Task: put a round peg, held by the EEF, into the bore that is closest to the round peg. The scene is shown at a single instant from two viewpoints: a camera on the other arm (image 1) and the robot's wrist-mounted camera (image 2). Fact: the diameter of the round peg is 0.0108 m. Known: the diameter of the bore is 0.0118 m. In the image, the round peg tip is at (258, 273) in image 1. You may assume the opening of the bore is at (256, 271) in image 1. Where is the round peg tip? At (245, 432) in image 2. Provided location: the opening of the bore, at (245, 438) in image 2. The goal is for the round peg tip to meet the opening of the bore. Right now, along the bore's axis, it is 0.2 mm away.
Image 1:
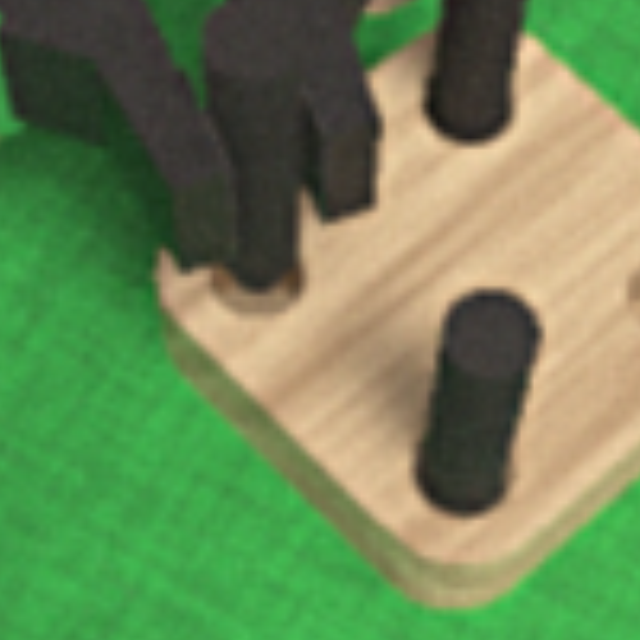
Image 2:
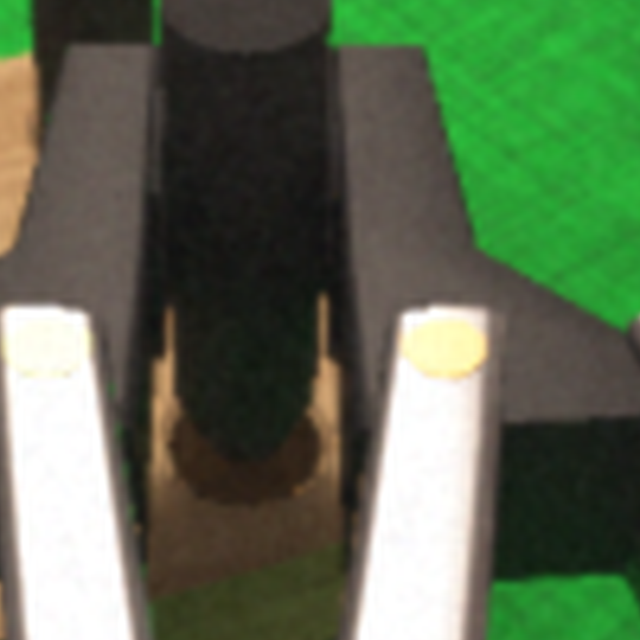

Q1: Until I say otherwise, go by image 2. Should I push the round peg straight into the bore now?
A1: Yes. It's lined up and straight, so guide it straight in.
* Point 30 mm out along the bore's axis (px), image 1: (253, 125)
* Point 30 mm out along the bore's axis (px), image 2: (245, 173)
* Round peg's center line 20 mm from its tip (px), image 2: (245, 264)
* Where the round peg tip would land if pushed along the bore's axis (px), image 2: (245, 433)
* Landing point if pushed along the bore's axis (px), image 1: (258, 274)
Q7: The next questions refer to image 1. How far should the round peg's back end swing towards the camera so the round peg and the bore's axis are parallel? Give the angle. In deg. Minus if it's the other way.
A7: 0
